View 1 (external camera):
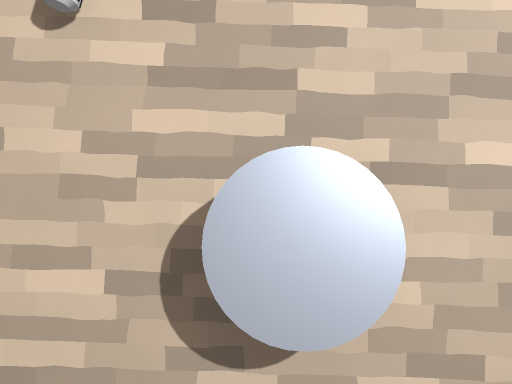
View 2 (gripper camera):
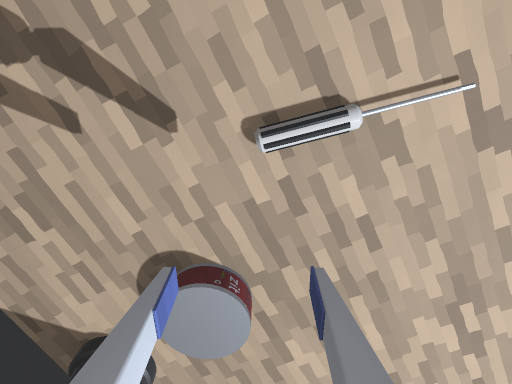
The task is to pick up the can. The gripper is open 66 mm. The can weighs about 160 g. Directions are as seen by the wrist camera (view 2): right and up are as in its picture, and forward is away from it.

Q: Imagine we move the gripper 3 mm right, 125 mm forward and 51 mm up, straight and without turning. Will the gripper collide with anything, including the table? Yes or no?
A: Yes

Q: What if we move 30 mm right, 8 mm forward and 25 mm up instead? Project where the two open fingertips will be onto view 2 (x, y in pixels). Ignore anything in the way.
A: (237, 226) and (364, 226)

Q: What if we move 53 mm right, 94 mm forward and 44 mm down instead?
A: (273, 299) and (355, 300)
